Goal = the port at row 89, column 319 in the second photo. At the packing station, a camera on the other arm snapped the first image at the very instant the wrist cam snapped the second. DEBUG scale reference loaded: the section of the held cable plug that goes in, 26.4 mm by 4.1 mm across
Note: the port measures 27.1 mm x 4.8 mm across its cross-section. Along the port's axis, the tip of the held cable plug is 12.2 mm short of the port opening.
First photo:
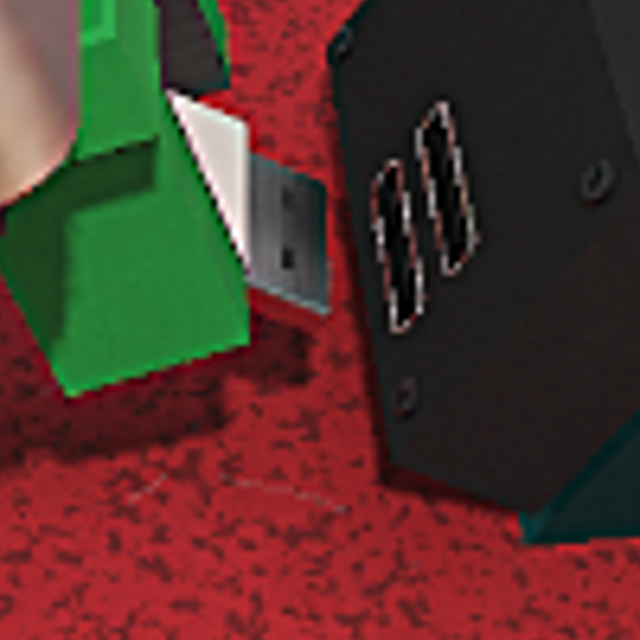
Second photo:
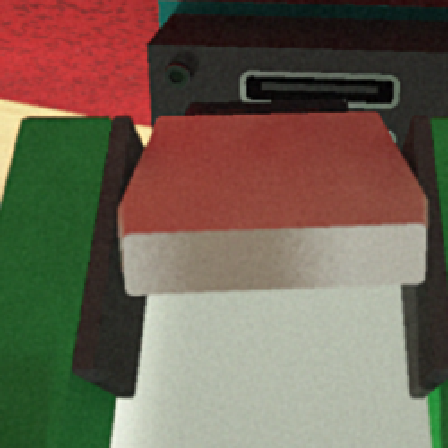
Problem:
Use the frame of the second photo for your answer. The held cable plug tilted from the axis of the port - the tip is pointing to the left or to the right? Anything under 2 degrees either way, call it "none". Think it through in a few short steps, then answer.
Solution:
Tip at [267, 112]
30 mm back along its center line: [272, 186]
If it were straight, that would be at [246, 208]
The difference has a component of 22.9 px to the right
At about 8.09 px/mm, that's 22.9 / 8.09 = 2.8 mm
Its rear end leans asin(2.8 / 30) = 5° that way, so its tip points to the left
So: Left

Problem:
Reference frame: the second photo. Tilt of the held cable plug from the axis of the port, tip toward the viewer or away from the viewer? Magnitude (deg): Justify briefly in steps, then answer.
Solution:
If it were straight, the held cable plug would be seen about 24° from end-on
It's seen about 18° from end-on
Its rear end leans 24 - 18 = 6° toward the viewer, so its tip points away from the viewer
So: Away, 6 degrees

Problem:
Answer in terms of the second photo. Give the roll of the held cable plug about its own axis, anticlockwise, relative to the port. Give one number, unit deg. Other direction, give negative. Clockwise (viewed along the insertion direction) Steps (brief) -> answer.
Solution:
Across its tip, its midline runs from [186, 114] to [347, 110]
Matched to the port, that would run from [186, 112] to [347, 111]
So it's rolled about 1° anticlockwise
So: 1

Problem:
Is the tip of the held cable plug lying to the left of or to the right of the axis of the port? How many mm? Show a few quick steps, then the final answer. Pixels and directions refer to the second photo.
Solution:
Tip at [267, 112], port at [319, 89]
Gap along the axis ≈ 12.2 mm
Pushed straight in, it lands at [273, 85]
Its miss has a component of 46.2 px to the left
Scale that way ≈ 5.51 px/mm
Offset = 46.2 / 5.51 = 8.4 mm
So: Left, 8.4 mm
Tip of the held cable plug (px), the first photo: [320, 256]
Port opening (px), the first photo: [396, 243]
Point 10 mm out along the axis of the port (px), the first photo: [331, 215]
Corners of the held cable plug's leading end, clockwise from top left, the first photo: [326, 180], [330, 314], [314, 338], [311, 203]
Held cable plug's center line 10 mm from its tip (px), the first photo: [246, 226]
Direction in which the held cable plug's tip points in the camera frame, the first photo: [0.86, 0.38, 0.35]
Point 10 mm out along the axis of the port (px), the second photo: [318, 111]
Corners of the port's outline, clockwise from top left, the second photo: [244, 75], [395, 79], [393, 104], [245, 99]
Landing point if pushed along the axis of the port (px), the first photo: [402, 291]
